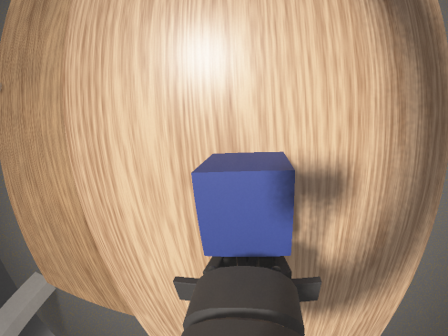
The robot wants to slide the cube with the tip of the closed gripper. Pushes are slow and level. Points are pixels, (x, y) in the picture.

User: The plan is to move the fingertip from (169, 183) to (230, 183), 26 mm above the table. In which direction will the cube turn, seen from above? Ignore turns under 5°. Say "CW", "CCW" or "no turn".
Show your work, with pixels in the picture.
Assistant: In the picture, it goes mostly right.
The center of mass is at (247, 199).
The push's line passes above the center of mass.
Pushing right, above the center of mass, turns it clockwise.
Answer: CW
